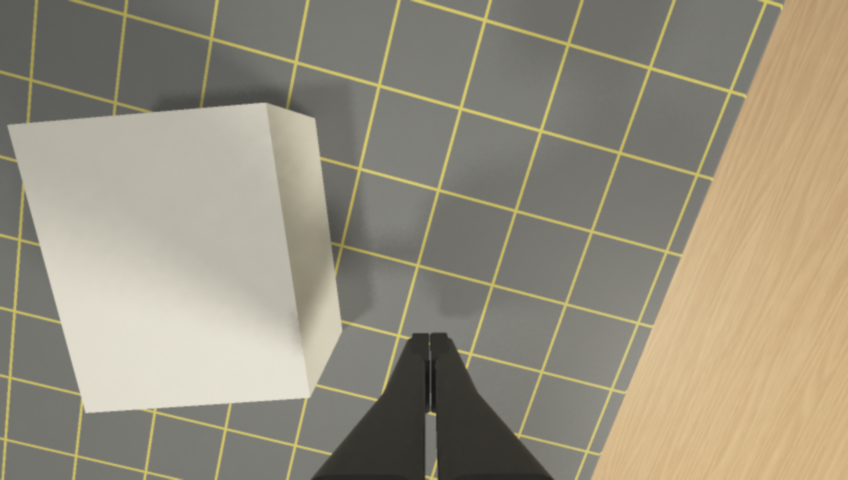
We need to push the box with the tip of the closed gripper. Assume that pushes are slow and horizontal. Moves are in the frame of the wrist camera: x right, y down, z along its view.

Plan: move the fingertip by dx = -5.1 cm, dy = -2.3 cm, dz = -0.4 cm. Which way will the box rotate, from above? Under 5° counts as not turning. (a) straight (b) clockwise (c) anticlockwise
a
